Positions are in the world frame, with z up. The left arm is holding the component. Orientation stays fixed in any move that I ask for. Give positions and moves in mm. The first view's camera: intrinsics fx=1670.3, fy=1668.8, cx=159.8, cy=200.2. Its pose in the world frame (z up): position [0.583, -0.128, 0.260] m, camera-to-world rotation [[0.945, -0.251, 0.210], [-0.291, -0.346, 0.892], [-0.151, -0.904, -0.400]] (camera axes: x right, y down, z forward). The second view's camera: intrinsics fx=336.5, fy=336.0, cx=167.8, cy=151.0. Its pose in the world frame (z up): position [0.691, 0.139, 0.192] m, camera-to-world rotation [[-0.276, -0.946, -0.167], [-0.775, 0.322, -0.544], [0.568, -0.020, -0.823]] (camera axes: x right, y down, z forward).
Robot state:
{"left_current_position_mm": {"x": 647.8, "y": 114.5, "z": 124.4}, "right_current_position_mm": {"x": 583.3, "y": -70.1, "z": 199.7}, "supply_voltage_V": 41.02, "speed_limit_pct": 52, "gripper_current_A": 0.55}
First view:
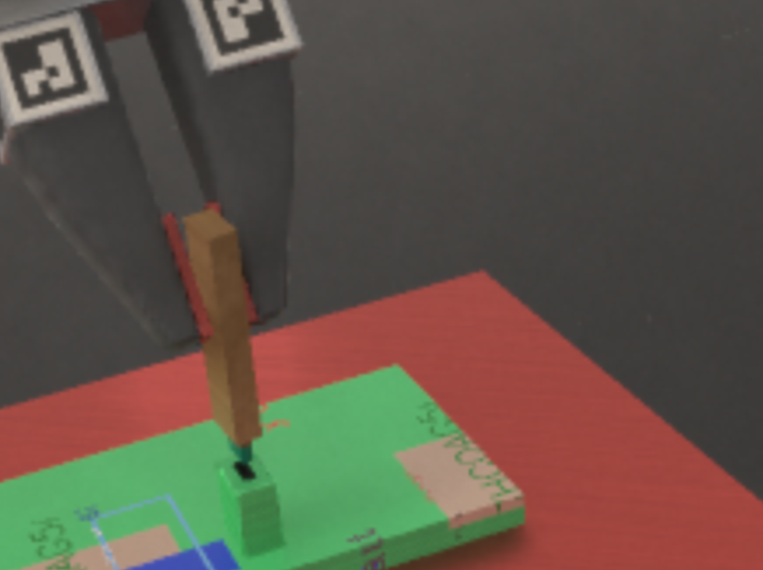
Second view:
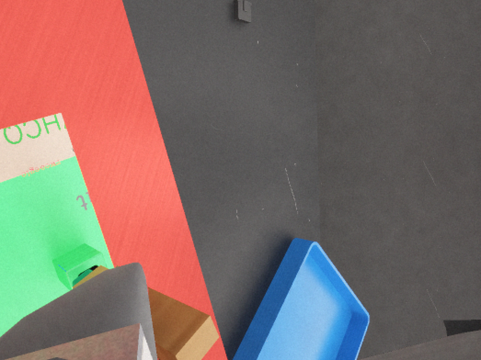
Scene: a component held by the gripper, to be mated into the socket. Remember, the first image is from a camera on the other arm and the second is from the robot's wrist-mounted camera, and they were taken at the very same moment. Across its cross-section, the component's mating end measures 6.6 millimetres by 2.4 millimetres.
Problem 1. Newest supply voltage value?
41.02 V
